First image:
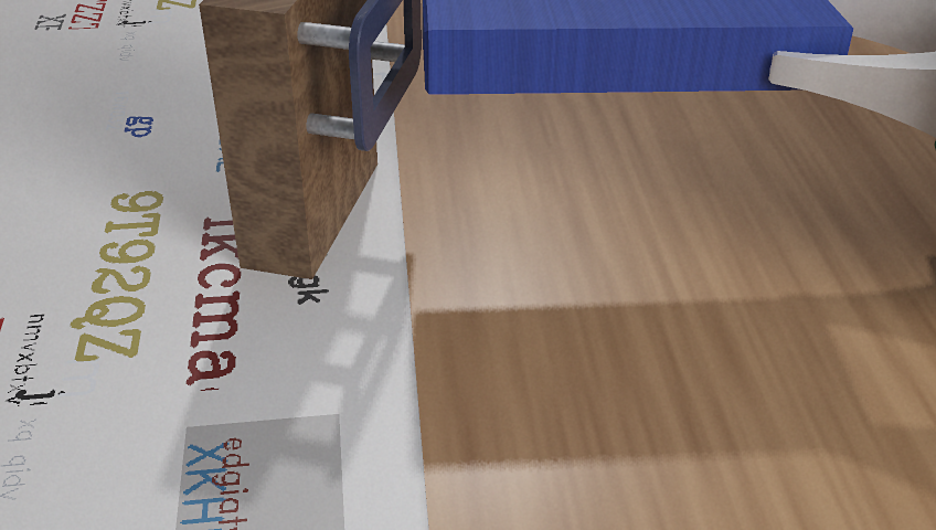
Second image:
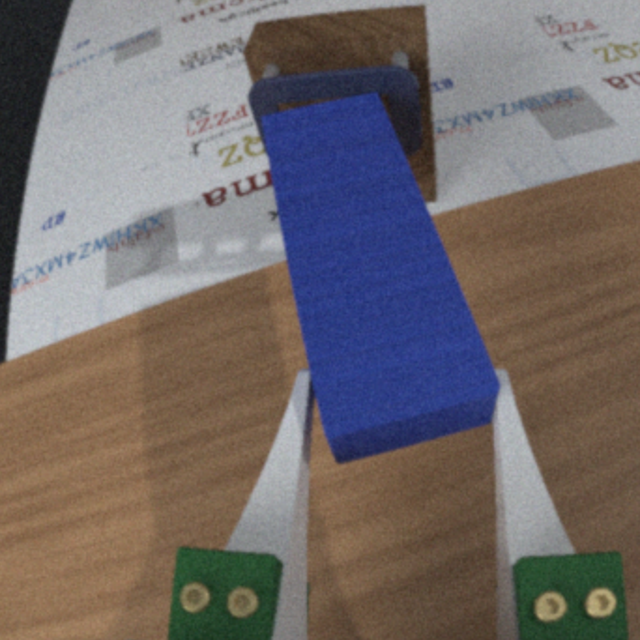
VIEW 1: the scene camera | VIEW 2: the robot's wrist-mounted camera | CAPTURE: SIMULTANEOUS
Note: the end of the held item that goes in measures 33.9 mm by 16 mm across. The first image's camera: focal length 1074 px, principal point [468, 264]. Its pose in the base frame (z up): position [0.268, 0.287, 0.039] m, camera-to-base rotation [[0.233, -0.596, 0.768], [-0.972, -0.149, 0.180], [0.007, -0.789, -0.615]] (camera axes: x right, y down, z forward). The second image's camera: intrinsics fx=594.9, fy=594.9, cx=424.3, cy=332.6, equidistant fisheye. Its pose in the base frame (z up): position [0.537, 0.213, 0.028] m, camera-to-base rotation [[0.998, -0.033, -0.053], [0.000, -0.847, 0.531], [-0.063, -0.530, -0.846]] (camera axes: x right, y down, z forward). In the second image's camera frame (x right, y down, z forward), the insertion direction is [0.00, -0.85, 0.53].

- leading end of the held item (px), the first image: [423, 34]
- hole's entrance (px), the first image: [393, 47]
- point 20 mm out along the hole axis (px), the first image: [470, 56]
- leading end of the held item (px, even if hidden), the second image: [322, 123]
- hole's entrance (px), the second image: [335, 120]
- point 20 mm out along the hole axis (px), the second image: [328, 162]
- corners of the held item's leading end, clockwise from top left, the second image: [264, 116], [373, 93], [376, 130], [273, 153]
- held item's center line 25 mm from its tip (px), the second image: [337, 176]
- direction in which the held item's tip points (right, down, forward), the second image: [-0.29, -0.81, 0.52]
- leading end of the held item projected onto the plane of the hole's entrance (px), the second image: [325, 106]
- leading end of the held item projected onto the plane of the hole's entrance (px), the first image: [389, 30]
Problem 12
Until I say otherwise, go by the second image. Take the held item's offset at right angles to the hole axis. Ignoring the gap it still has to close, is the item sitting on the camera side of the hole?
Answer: Yes
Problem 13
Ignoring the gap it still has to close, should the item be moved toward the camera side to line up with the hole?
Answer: No
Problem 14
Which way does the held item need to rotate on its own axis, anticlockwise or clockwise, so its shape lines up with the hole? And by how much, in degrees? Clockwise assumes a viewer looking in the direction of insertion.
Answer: 4 deg anticlockwise
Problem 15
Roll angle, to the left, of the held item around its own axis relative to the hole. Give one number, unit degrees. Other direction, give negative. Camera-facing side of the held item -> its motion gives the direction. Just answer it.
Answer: -4
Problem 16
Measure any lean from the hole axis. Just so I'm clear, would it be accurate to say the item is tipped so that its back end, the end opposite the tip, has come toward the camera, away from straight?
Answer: Yes
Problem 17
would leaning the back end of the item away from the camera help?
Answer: yes
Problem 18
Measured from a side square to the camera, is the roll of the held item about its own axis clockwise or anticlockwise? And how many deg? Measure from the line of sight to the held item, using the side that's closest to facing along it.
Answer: 6 deg clockwise
